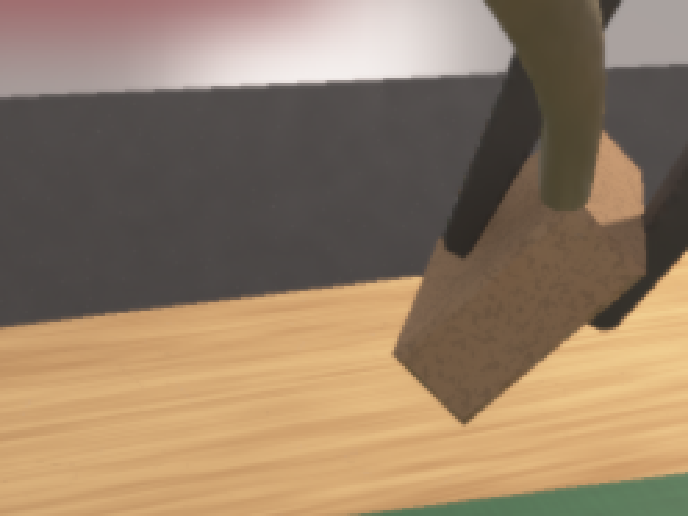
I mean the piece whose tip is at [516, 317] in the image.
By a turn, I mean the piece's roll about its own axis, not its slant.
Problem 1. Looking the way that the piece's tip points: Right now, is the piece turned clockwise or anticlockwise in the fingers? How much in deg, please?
18° anticlockwise

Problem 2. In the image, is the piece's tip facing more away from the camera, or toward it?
toward

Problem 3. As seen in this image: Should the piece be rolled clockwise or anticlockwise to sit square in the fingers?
anticlockwise

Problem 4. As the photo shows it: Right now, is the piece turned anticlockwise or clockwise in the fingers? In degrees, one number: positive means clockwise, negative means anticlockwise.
18

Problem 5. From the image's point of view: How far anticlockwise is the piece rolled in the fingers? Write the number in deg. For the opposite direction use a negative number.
-18
